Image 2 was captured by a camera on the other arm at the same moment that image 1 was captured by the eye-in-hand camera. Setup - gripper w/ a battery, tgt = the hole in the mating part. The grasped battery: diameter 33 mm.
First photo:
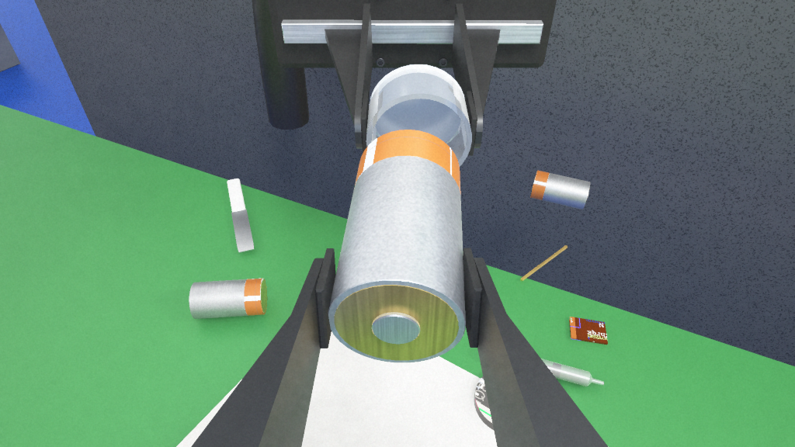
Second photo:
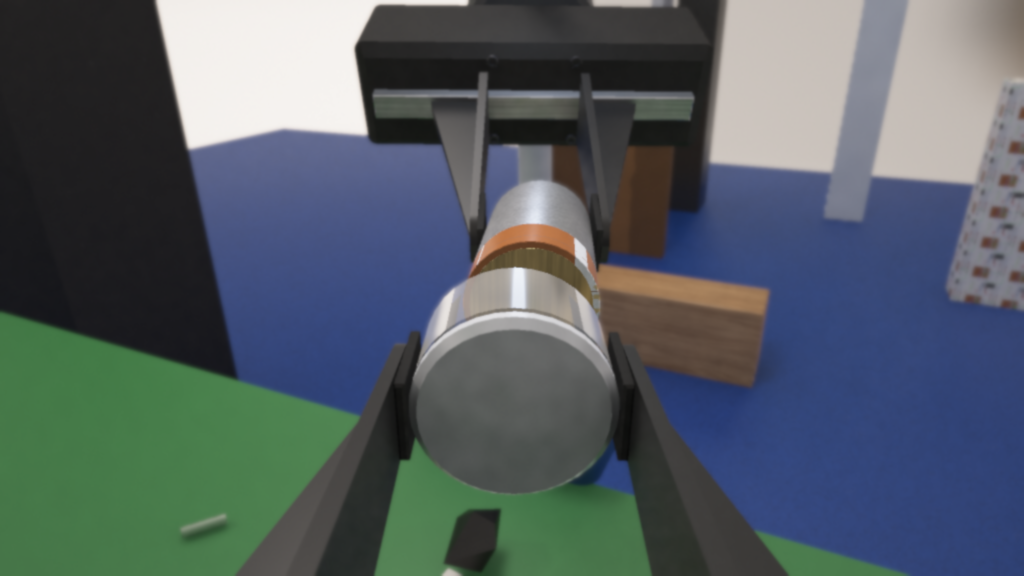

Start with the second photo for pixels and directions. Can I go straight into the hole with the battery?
Not yet. Swing the battery's back end 4° to the left, pivoting on its tip. Shift the battery 3.9 mm to the left and 0.9 mm further from the camera. Then slide it straight in.
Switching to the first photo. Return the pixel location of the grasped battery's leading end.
(409, 172)
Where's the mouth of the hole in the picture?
(419, 141)
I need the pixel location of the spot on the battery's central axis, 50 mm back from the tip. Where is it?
(399, 290)
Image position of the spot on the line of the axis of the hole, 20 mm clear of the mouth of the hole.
(421, 175)
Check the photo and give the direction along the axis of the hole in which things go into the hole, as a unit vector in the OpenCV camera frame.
[-0.01, -0.67, 0.74]
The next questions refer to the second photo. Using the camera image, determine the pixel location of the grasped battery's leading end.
(531, 306)
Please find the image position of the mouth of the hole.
(514, 351)
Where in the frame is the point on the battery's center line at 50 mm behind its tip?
(538, 240)
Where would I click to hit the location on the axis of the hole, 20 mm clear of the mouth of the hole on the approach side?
(514, 310)
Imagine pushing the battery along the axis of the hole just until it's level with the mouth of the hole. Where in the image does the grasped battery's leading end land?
(533, 346)
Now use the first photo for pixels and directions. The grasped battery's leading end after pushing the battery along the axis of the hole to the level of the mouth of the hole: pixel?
(408, 139)
